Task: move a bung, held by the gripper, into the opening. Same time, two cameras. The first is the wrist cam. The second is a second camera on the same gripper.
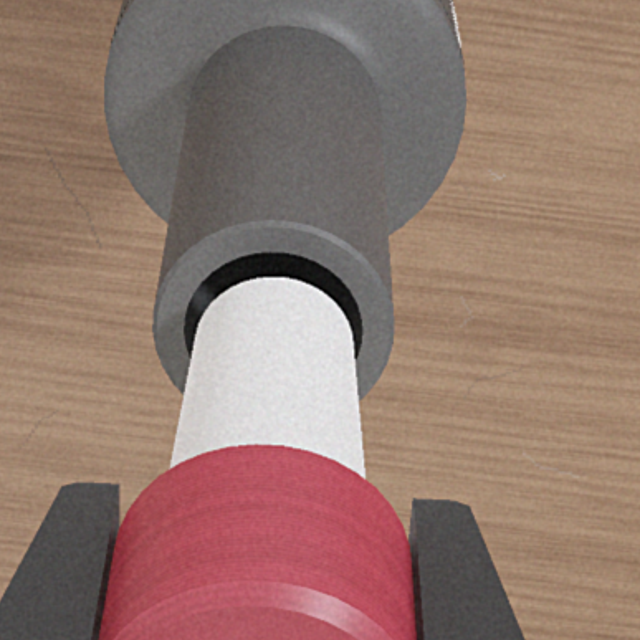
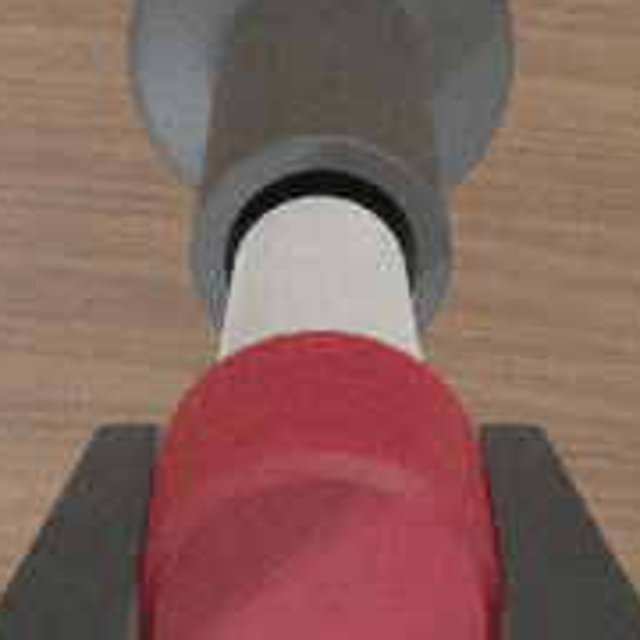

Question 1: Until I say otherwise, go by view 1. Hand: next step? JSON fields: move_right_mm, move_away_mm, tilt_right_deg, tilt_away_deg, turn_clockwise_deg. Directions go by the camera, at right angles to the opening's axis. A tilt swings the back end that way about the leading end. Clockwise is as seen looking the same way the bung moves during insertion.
{"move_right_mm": -0.1, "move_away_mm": 0.1, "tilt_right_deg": 0, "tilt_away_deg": 0, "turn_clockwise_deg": 0}
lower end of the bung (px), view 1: (274, 347)
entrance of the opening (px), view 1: (273, 331)
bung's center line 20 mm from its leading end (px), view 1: (266, 491)
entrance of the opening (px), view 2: (321, 260)
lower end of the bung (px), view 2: (319, 276)
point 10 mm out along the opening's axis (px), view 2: (321, 320)
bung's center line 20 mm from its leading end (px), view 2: (319, 409)
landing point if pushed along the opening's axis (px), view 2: (319, 261)
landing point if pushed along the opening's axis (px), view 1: (274, 331)
